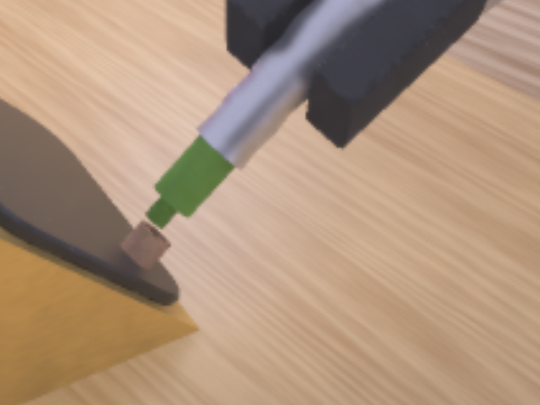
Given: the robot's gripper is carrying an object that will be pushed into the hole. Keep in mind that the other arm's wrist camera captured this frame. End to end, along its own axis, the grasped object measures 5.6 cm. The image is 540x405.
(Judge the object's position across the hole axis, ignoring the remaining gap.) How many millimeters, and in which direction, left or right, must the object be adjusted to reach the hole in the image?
2 mm, right
